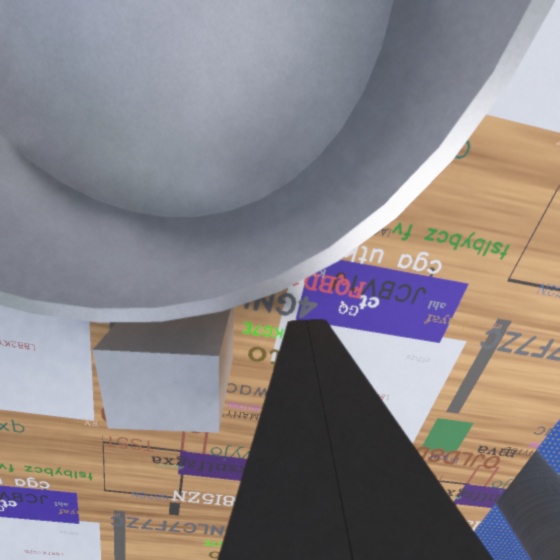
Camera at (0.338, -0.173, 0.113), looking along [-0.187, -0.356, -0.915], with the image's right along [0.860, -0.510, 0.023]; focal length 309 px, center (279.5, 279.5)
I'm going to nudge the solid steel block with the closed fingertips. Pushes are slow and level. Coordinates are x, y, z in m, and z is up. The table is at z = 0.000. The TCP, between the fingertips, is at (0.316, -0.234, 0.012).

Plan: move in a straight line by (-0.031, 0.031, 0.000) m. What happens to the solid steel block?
It slides, and turns counterclockwise by about 25° (seen from above).

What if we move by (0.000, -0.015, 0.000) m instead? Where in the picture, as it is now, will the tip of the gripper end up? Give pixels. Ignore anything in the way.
(323, 354)

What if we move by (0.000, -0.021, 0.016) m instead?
(338, 393)

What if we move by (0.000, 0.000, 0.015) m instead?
(310, 350)
